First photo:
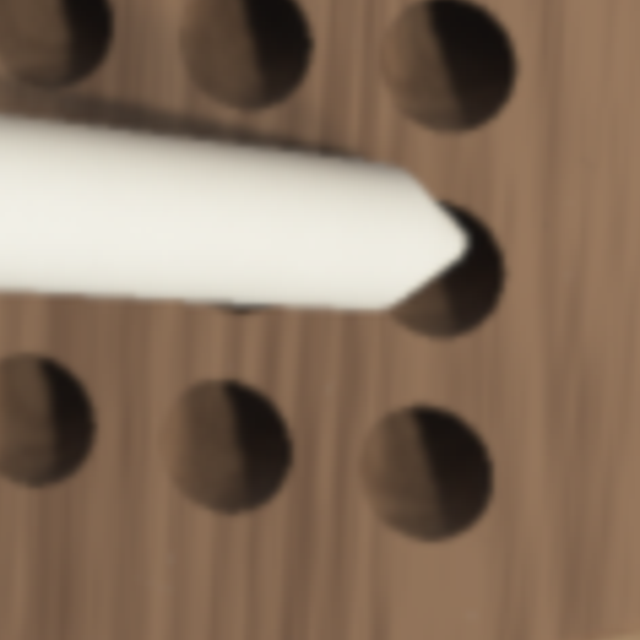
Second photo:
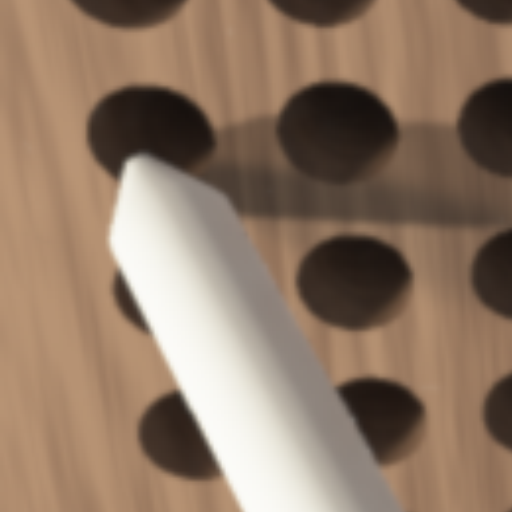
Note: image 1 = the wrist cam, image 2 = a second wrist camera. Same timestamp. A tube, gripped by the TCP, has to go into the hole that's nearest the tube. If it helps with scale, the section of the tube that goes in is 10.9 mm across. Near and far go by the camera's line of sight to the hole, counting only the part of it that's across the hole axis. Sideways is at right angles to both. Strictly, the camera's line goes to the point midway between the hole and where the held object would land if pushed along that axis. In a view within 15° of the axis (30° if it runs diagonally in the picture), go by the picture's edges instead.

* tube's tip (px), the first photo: (450, 242)
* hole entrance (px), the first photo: (437, 269)
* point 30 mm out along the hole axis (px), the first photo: (330, 427)
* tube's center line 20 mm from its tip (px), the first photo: (290, 228)
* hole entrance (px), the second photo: (151, 138)
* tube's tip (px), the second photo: (140, 166)
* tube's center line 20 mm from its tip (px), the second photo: (209, 295)
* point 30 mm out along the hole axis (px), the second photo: (75, 268)
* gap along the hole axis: 0.9 mm
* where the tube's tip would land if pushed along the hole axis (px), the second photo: (142, 163)
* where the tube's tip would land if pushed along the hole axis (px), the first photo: (452, 239)
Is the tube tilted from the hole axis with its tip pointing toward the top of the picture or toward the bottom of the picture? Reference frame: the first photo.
down
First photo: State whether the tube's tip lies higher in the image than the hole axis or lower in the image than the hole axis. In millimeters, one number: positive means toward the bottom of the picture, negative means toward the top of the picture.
-2.6
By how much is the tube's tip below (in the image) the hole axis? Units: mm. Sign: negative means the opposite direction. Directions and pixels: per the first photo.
-2.6
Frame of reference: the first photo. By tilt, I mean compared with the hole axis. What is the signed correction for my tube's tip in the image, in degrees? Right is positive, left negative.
-23.4°
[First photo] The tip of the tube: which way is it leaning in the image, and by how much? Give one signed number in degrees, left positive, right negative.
-23.4°
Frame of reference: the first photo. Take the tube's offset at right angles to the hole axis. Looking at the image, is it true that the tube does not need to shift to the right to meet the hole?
Yes
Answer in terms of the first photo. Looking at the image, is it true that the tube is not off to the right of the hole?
No
